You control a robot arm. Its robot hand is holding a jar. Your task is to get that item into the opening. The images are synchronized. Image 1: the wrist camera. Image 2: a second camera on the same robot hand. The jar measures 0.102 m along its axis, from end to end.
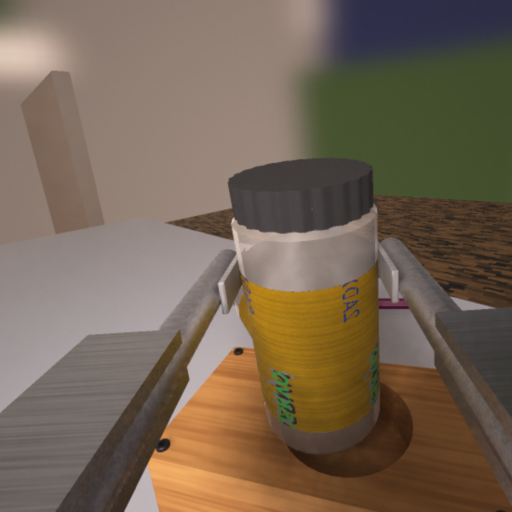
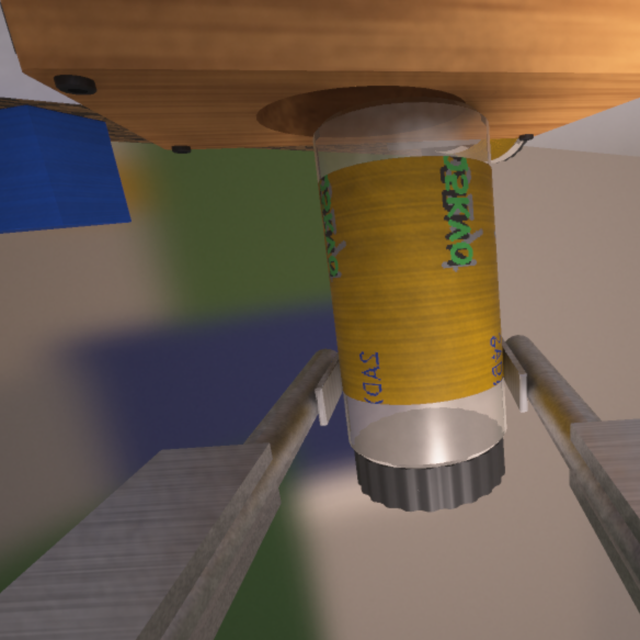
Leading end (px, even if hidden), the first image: [322, 402]
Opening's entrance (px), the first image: [345, 416]
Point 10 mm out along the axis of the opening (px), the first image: [344, 396]
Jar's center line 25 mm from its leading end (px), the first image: [318, 358]
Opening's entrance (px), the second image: [364, 117]
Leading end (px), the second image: [400, 130]
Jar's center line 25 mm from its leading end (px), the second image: [408, 221]
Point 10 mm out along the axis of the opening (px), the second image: [368, 157]
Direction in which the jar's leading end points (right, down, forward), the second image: [-0.09, -0.99, -0.15]
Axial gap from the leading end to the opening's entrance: 3.1 mm
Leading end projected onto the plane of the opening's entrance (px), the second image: [399, 118]
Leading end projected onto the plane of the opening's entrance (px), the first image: [323, 408]
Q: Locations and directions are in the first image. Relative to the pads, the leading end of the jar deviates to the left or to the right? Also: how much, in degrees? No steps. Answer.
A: 1° right
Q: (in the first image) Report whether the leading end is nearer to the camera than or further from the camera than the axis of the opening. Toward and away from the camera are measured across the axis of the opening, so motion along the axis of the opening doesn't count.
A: Further
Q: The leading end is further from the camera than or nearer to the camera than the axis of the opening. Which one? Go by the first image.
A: Further
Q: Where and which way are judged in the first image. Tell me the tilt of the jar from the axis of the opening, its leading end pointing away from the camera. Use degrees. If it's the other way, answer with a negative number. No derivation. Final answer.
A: 7
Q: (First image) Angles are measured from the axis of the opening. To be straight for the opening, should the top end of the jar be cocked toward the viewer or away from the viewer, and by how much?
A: Away from the viewer, 7°
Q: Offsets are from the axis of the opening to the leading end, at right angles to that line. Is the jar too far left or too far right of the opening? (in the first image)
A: left
